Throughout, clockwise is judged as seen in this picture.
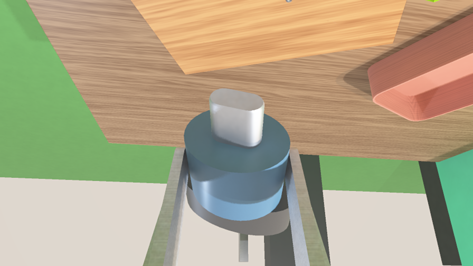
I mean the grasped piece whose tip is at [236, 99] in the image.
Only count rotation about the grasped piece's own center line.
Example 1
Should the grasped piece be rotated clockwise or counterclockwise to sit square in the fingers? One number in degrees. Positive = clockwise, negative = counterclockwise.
-18
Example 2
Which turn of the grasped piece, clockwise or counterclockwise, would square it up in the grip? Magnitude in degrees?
counterclockwise, 18°
